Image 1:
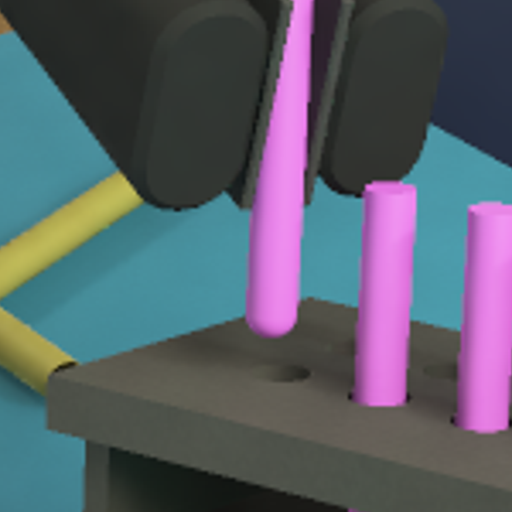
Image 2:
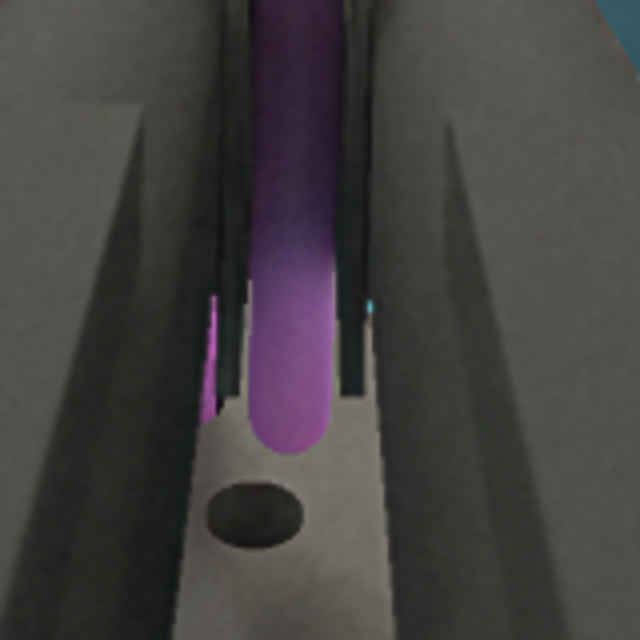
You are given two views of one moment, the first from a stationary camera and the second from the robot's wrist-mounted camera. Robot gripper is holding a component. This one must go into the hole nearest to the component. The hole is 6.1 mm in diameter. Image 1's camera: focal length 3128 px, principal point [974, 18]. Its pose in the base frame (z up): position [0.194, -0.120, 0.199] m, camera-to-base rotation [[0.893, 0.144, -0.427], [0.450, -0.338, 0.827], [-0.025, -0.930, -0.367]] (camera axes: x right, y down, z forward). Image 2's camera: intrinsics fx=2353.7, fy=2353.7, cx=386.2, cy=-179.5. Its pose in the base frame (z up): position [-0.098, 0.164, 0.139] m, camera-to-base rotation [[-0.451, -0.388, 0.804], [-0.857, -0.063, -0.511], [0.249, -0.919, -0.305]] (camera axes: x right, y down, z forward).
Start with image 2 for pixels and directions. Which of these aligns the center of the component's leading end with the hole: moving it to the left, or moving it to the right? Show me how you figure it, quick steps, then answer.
Tip at [288, 443], hole at [254, 514]
Gap along the axis ≈ 4.3 mm
Pushed straight in, it lands at [287, 499]
Its miss has a component of 32.5 px to the right
Scale that way ≈ 16.35 px/mm
Offset = 32.5 / 16.35 = 2.0 mm
Answer: left
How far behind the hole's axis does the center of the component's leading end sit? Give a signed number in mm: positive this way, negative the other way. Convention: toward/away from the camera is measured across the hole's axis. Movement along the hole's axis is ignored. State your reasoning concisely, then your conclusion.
Image 2: tip at [288, 443], hole at [254, 514]
Image 1: tip at [270, 336], hole at [280, 373]
Let g be the gap along the axis, d the offset away from image 2's camera, and s the offset to the right in image 2
s ≈ 2.0 mm
In image 2 it looks 4.1 mm out along the axis: 0.75 g + 0.66 d - 0.01 s = 4.1
In image 1 it looks 3.5 mm out along the axis: 0.96 g - 0.25 d - 0.13 s = 3.5
Solving: g = 4.3 mm, d = 1.4 mm
Answer: 1.4
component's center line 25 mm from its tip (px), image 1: [282, 88]
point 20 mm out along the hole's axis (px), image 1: [289, 177]
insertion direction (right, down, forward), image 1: [-0.08, 0.98, 0.16]
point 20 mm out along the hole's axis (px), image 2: [259, 241]
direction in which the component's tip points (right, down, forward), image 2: [-0.04, 0.91, 0.42]
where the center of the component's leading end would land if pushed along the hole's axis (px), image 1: [268, 379]
